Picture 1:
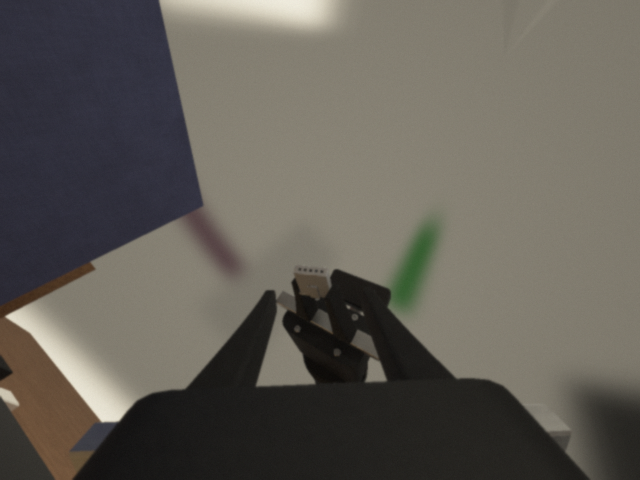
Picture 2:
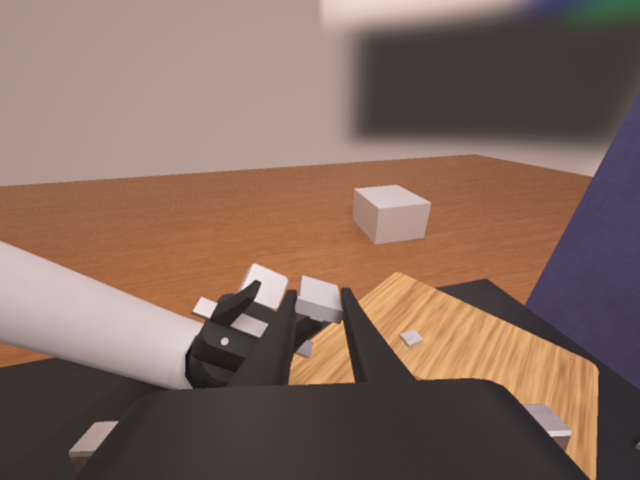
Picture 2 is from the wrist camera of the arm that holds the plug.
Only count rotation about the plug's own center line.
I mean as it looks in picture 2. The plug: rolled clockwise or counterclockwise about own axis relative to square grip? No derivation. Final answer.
Clockwise
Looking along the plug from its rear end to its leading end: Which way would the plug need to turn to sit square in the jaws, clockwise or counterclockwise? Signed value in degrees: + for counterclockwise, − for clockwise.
20
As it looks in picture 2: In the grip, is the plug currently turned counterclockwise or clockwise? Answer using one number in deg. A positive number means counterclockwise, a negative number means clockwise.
-20
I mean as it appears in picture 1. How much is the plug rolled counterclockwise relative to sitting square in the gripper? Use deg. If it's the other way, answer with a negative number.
20
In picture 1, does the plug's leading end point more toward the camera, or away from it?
Toward
